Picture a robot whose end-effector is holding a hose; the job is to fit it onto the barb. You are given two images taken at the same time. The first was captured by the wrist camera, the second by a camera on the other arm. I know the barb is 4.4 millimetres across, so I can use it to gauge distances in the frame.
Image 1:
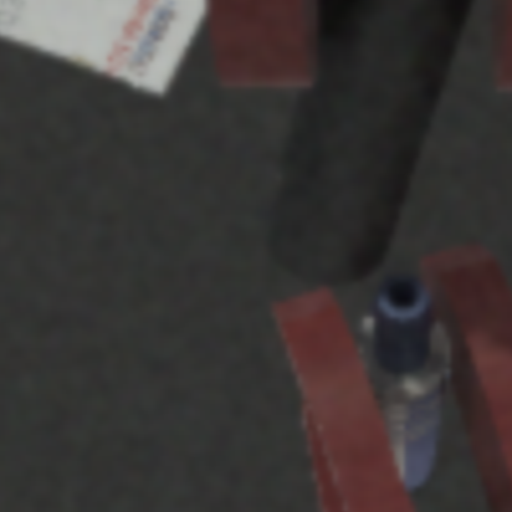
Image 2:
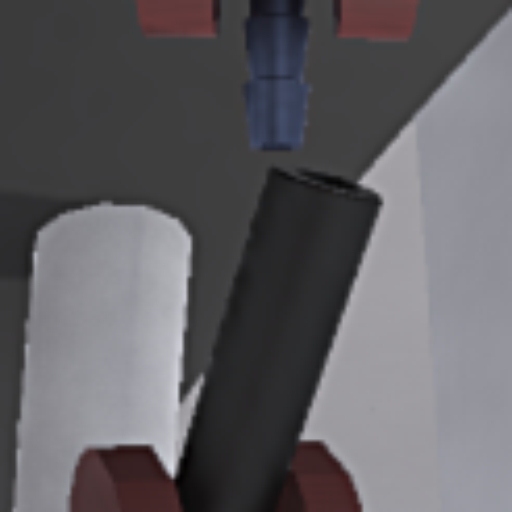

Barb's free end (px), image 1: x=402, y=296
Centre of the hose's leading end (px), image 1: x=326, y=240
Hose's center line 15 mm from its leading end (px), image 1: x=364, y=104
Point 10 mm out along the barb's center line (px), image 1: x=403, y=259
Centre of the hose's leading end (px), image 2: x=327, y=180
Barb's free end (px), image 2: x=275, y=147
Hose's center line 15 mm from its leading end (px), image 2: x=265, y=368
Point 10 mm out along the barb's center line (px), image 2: x=274, y=291
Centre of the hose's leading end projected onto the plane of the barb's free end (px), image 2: x=328, y=158
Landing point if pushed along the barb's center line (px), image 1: x=327, y=246

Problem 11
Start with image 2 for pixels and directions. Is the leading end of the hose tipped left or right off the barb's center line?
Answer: Right

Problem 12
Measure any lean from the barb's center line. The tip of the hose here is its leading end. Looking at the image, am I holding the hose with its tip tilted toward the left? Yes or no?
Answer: No

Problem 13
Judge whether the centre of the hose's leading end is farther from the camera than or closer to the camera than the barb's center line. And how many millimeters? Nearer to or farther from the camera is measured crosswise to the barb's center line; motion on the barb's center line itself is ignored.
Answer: 5.2 mm farther

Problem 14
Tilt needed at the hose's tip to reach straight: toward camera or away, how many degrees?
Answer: Away, 16°

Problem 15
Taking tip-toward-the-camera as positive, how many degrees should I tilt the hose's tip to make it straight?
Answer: -16 degrees

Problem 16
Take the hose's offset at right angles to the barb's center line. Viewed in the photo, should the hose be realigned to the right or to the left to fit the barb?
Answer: Left

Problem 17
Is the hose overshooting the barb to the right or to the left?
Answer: right

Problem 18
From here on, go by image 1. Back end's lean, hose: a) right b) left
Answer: a
